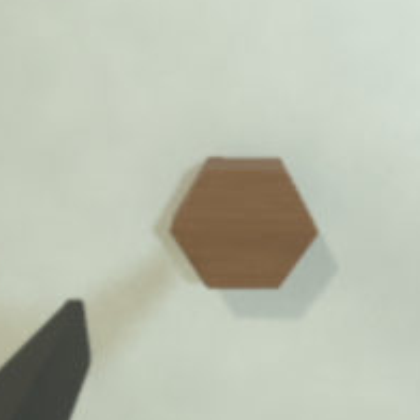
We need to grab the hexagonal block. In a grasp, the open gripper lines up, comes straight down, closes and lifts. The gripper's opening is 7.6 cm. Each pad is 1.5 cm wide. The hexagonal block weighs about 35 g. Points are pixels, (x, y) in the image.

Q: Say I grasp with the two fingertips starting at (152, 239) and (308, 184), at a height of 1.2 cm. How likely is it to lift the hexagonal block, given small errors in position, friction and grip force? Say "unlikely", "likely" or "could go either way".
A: likely
